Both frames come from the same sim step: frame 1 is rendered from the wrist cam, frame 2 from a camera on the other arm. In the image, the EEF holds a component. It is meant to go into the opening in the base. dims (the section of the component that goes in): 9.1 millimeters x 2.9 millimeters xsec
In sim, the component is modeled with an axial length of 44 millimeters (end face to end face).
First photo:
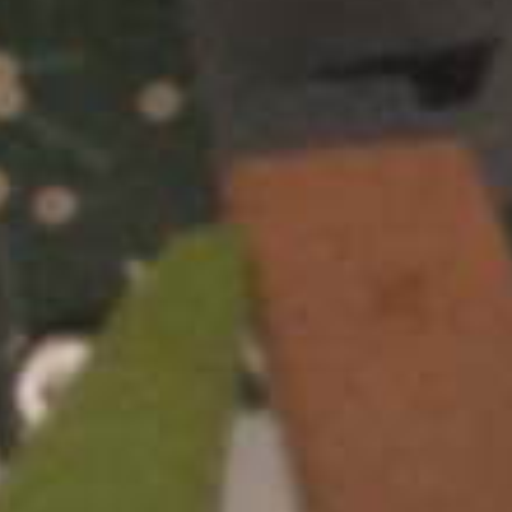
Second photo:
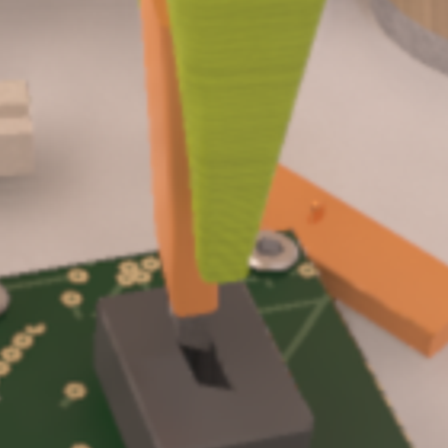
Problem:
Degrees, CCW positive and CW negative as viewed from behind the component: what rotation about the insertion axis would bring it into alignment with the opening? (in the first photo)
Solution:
8°

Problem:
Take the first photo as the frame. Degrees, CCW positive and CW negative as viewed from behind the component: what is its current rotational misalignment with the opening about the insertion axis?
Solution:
-8°

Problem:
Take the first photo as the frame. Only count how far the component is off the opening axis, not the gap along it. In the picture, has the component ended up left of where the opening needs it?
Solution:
Yes

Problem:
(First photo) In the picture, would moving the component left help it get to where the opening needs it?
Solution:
No

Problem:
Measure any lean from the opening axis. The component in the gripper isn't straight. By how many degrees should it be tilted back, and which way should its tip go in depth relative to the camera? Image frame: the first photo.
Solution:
8°, tip away from the camera

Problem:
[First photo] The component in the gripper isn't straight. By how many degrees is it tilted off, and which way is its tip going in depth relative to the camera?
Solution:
8°, tip toward the camera

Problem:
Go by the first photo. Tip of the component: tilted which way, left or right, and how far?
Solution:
5° to the left

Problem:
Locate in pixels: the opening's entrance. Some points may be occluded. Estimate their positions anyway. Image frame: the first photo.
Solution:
(413, 84)

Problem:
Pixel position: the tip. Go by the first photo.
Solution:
(321, 105)

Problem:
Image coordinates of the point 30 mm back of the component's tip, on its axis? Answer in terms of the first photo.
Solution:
(444, 478)

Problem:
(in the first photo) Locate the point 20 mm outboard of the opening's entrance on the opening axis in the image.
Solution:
(457, 262)

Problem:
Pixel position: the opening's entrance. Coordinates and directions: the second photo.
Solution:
(202, 358)

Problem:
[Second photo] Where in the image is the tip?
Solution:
(187, 320)

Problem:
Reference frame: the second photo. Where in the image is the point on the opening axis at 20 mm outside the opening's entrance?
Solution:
(220, 201)

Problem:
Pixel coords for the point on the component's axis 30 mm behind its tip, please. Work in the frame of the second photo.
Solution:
(178, 100)

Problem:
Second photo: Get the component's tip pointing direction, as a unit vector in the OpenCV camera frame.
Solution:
[0.13, 0.59, 0.80]

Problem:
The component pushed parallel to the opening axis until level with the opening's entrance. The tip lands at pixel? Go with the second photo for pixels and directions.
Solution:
(186, 324)

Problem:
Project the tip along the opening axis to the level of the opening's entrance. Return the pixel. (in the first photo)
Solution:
(320, 101)
